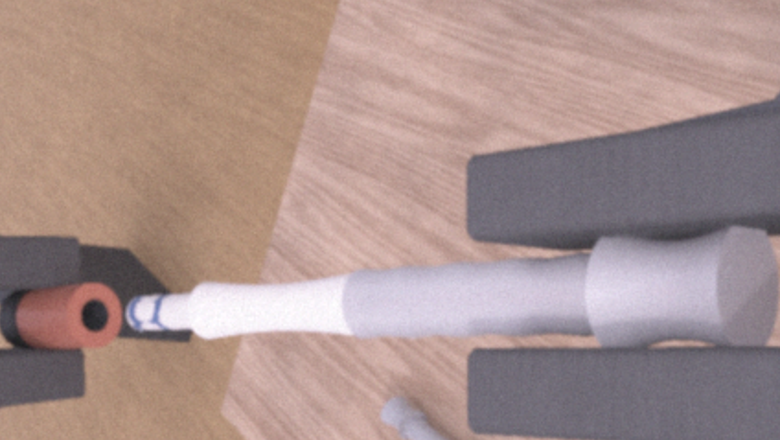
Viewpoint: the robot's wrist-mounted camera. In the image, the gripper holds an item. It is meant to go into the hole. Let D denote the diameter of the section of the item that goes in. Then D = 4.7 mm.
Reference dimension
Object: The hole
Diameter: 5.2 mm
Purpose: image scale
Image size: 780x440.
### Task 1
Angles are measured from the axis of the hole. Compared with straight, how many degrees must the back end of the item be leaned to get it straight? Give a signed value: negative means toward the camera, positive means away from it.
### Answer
-4°
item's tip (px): (139, 313)
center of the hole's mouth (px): (94, 315)
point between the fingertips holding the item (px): (520, 297)
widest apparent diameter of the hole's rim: 34 px
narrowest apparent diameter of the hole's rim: 28 px
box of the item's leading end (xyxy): [126, 296, 152, 329]
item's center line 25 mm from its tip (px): (266, 307)
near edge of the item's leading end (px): (126, 314)
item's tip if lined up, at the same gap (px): (139, 313)
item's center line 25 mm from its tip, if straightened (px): (256, 307)
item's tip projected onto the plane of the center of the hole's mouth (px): (95, 315)
